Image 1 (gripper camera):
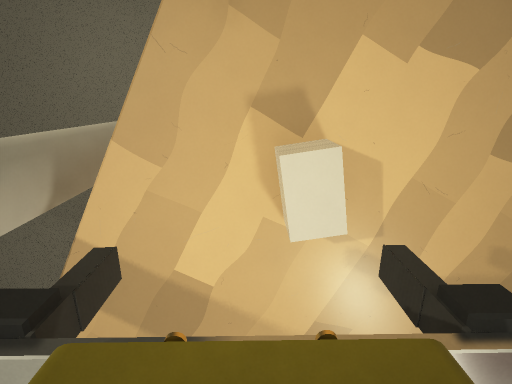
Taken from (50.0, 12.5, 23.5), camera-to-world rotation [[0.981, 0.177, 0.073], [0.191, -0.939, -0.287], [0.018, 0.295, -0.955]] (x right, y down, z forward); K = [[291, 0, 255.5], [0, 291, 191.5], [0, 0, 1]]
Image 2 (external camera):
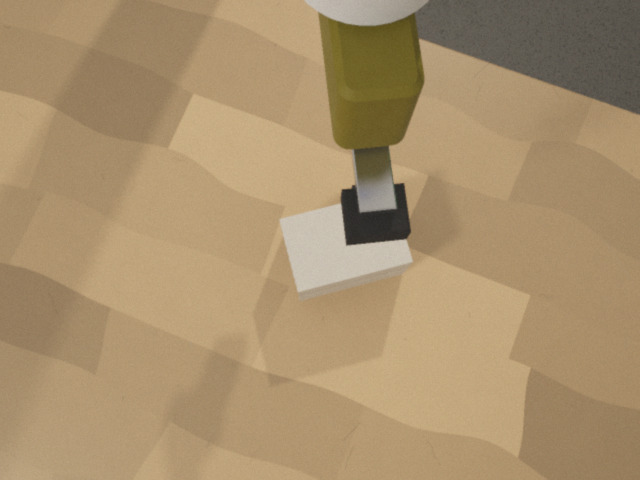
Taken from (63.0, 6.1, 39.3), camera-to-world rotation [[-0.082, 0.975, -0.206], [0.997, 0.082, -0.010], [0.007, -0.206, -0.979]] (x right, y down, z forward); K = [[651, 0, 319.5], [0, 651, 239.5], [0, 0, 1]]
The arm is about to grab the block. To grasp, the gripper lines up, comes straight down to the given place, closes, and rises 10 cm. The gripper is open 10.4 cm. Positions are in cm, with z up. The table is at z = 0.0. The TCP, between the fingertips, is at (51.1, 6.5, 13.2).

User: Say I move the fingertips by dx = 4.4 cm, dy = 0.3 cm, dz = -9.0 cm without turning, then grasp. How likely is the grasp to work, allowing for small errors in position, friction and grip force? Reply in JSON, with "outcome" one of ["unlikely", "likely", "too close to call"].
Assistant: {"outcome": "too close to call"}

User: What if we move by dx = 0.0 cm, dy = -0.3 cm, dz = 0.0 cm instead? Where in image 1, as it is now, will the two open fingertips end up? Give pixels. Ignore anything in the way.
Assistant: (119, 270) and (377, 268)

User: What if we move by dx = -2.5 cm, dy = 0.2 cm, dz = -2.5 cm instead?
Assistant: (89, 221) and (310, 220)

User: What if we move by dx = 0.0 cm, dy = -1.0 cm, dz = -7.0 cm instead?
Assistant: (166, 218) and (328, 217)

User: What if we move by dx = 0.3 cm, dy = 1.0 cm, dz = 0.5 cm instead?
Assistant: (124, 246) and (402, 244)
